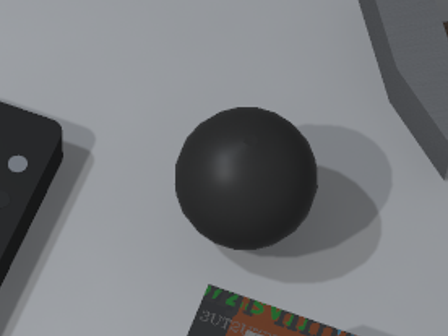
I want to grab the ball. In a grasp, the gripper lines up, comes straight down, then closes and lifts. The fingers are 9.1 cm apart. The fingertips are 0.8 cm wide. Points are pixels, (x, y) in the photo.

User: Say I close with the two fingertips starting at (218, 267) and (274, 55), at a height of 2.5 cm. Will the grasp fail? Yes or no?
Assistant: No
